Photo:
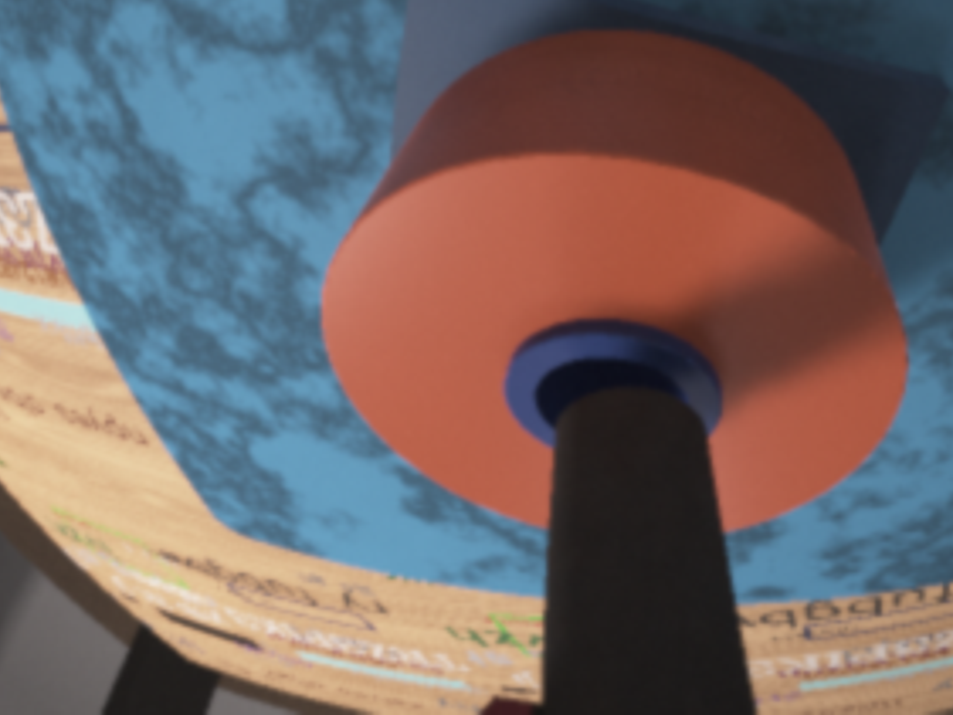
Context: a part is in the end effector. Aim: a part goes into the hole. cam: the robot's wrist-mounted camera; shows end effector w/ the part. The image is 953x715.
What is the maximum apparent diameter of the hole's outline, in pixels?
157 px
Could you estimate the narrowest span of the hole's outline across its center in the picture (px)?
92 px
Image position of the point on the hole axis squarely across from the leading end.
(608, 447)
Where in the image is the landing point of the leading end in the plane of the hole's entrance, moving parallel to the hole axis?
(634, 400)
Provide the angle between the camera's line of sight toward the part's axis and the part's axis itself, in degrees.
46°
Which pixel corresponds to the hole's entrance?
(612, 407)
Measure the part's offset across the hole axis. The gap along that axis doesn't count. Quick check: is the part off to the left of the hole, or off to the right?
It's off to the right.
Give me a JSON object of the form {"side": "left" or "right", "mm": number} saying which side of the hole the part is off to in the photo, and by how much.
{"side": "right", "mm": 3.9}
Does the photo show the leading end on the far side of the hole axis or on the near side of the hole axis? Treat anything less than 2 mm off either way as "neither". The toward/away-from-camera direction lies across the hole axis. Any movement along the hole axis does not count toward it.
Near side
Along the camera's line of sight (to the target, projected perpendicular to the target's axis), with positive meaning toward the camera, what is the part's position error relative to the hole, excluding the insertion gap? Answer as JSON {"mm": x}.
{"mm": 2.9}
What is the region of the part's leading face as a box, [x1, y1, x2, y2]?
[554, 387, 707, 486]
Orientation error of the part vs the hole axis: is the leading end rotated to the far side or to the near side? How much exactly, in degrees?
Far side, 7°
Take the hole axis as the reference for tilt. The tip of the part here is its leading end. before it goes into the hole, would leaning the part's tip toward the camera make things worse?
no
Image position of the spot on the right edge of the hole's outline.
(690, 415)
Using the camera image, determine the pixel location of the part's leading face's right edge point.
(707, 443)
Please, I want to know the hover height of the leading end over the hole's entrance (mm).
9.4 mm
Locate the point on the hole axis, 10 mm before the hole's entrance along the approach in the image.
(607, 450)
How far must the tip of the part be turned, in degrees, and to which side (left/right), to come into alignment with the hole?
4 degrees, right
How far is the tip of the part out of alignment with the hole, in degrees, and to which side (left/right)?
4 degrees, left
